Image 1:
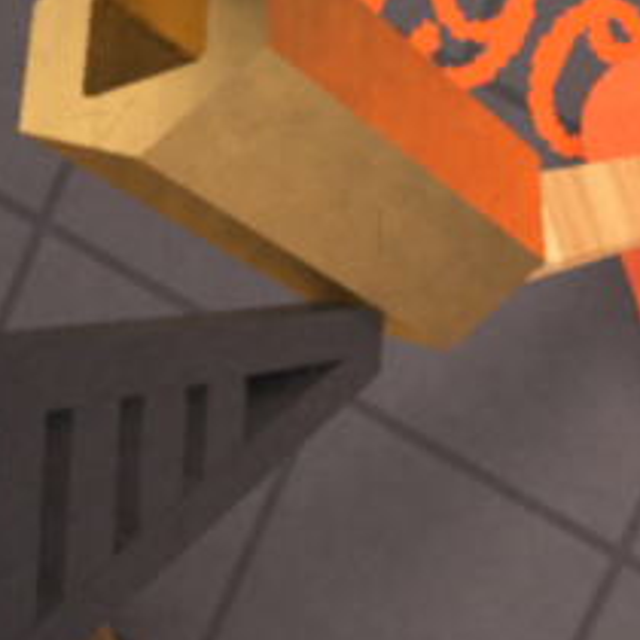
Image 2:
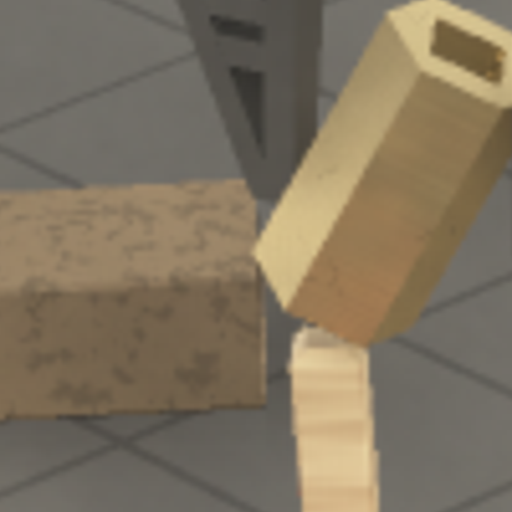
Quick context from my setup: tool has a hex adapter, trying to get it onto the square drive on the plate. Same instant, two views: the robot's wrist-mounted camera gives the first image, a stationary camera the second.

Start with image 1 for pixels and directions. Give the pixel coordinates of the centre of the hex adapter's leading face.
[447, 241]

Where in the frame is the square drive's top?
[495, 236]

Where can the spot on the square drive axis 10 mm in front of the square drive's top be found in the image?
[412, 256]

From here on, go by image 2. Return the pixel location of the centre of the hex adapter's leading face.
[330, 292]

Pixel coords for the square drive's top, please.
[327, 337]

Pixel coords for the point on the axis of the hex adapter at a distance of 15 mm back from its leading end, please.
[405, 161]

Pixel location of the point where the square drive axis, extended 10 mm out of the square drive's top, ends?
[318, 233]

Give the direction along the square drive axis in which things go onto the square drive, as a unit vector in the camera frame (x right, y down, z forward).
[0.11, 0.95, 0.29]

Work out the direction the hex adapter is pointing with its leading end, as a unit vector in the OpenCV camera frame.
[-0.38, 0.82, 0.43]

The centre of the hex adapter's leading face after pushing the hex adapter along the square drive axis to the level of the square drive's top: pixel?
[334, 331]

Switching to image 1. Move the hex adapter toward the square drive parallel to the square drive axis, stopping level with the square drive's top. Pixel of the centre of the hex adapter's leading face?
[478, 234]

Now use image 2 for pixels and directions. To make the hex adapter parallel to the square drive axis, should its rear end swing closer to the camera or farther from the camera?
Farther

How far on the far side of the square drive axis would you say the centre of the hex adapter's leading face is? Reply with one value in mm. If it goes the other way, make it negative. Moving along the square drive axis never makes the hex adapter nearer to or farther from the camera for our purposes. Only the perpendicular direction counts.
1.0

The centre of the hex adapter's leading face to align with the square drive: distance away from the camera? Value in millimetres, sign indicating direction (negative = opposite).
-1.0

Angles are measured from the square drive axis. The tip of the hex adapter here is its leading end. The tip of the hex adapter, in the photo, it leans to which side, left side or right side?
left

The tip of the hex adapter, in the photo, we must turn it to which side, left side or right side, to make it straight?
right
